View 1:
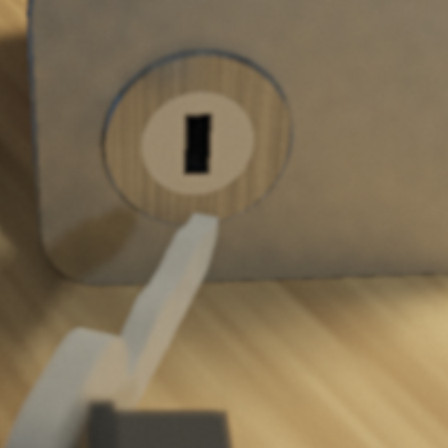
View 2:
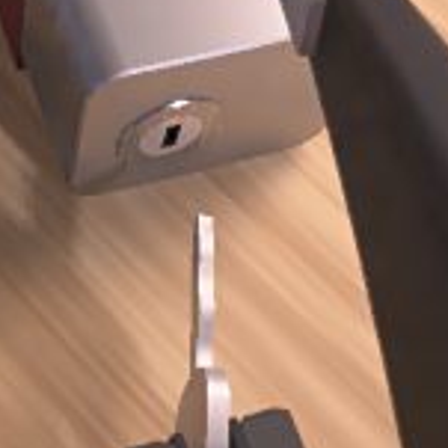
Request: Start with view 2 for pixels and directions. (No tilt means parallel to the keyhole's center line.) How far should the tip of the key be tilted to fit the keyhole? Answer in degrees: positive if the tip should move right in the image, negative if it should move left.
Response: -20°
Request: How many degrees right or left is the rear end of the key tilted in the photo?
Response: 20° left.
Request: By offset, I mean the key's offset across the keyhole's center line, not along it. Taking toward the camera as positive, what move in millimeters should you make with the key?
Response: -1.2 mm
